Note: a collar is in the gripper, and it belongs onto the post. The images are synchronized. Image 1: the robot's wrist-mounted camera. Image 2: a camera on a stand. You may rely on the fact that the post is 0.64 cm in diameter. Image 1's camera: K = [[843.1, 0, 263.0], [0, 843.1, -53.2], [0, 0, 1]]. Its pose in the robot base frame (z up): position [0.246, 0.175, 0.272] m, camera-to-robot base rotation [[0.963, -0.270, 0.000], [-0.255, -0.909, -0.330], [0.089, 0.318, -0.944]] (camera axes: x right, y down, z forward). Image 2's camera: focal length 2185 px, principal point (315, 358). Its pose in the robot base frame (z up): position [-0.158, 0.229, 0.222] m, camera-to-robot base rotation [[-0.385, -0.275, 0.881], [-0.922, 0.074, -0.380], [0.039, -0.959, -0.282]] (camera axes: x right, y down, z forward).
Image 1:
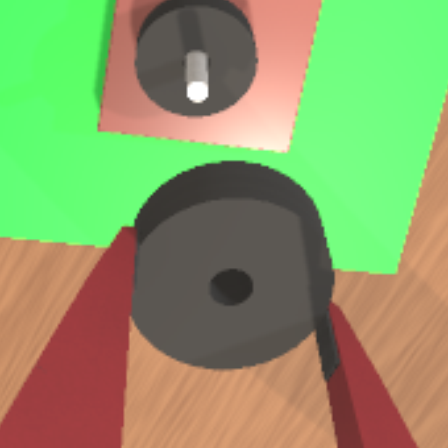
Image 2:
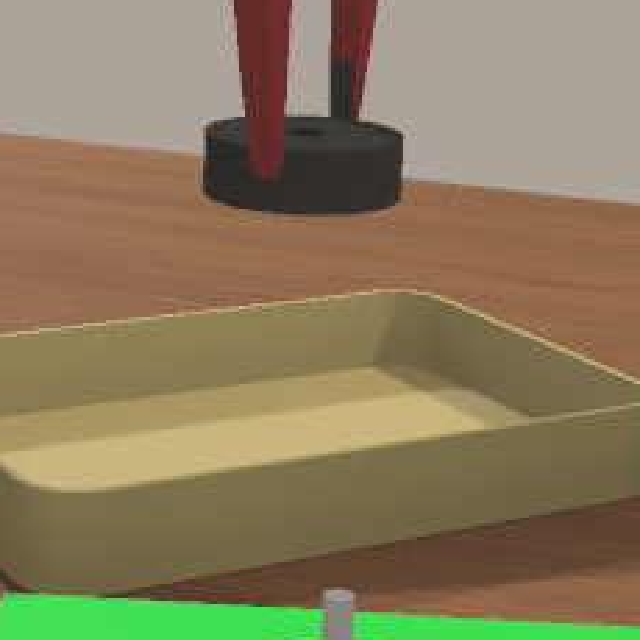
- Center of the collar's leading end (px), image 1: (227, 244)
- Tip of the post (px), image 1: (197, 91)
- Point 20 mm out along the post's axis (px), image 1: (198, 127)
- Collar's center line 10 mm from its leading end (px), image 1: (230, 279)
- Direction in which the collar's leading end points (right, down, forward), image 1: [-0.09, -0.32, 0.94]
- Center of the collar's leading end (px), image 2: (301, 194)
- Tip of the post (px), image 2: (339, 595)
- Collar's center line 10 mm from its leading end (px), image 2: (303, 143)
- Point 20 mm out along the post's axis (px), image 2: (343, 502)
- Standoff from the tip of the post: 8.14 cm
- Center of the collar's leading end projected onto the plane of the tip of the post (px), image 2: (286, 586)
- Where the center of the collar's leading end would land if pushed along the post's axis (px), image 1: (213, 59)
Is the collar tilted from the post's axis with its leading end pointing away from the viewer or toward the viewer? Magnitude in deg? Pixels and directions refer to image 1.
0°
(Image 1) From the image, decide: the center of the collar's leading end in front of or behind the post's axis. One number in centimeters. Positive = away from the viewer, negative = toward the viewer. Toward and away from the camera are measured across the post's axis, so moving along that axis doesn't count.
-0.99
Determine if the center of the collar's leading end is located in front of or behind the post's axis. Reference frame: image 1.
In front
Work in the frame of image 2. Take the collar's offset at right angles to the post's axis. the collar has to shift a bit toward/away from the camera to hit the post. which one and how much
toward, 3.3 mm
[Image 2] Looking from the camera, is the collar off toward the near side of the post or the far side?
Far side
